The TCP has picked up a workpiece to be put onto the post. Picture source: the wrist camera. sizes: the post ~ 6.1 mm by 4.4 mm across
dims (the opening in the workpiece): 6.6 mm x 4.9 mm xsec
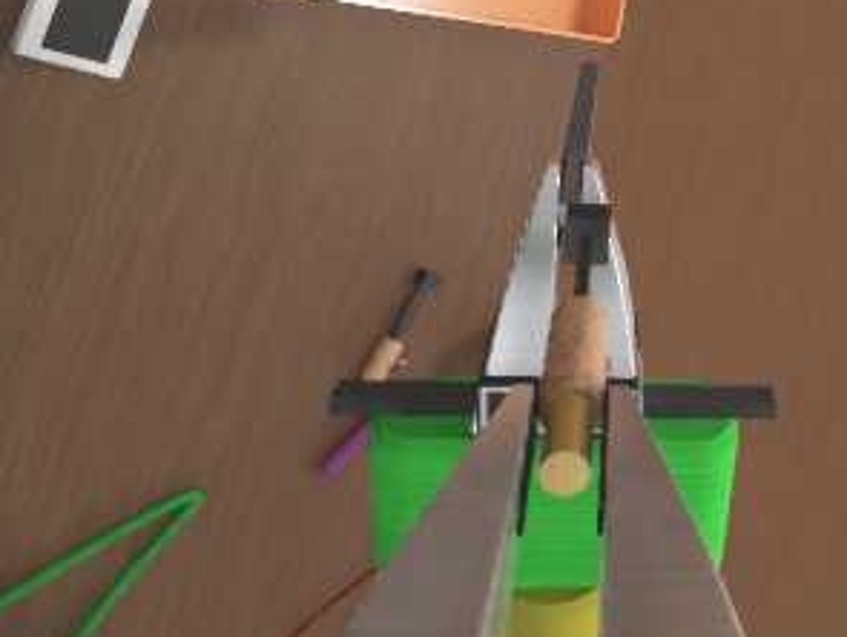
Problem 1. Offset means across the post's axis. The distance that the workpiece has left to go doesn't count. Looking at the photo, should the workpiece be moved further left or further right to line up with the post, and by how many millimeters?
Further left, 5.6 mm
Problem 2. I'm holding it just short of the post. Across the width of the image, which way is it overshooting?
To the right.
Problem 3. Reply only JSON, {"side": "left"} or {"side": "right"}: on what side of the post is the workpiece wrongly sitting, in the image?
{"side": "right"}
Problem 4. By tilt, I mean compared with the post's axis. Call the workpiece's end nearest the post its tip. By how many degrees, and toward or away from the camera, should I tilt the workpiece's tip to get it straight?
3 degrees, away from the camera.
